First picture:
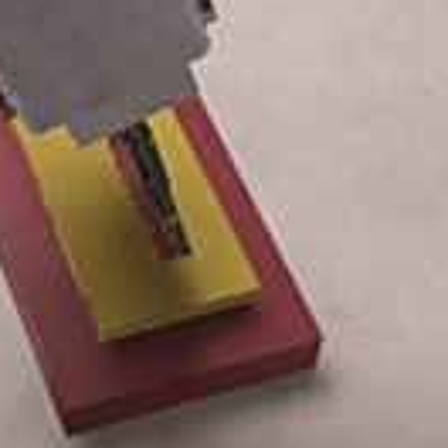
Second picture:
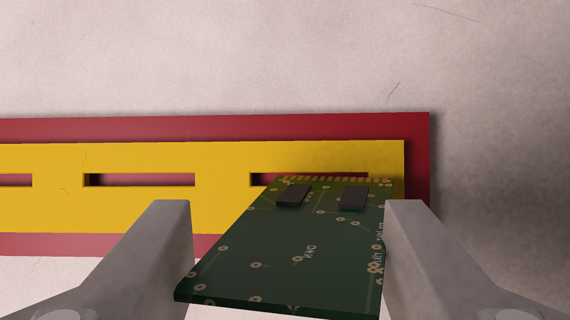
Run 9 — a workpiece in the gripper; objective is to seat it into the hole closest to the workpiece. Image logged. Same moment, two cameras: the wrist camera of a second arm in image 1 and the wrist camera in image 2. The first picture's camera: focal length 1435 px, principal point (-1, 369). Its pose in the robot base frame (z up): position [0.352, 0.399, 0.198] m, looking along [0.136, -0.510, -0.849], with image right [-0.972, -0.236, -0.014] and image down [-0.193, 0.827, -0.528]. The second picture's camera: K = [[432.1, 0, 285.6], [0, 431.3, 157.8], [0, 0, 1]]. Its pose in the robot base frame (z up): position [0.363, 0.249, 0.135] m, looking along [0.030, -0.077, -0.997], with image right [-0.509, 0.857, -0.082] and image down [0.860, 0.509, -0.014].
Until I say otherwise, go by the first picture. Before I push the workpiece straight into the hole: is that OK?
No. Tilt the workpiece's rear end 19° right and 3° toward the camera, pivoting on its tip. Move the workpiece 3.0 mm left and 6.0 mm away from the camera. Then slide it straight in.
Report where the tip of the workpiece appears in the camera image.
(154, 193)
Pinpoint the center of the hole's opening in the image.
(137, 179)
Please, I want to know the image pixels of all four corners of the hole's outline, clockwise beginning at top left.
(93, 109), (114, 104), (184, 254), (162, 260)
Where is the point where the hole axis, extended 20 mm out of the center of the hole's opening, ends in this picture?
(146, 94)
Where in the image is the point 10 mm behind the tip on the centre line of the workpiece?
(138, 150)
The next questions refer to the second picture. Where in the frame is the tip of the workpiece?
(333, 179)
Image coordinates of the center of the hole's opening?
(309, 179)
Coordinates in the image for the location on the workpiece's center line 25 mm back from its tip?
(314, 215)
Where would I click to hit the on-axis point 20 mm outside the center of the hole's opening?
(306, 182)
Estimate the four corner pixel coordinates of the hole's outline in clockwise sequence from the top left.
(250, 172), (368, 172), (369, 185), (250, 186)
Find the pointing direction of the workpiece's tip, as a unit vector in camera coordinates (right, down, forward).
[0.26, -0.27, 0.93]
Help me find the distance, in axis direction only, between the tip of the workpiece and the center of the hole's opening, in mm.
4.2 mm
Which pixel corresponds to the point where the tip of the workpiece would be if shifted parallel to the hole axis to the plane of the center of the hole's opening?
(333, 178)
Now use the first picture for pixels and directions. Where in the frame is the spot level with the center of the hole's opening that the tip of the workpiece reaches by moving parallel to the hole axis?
(152, 210)
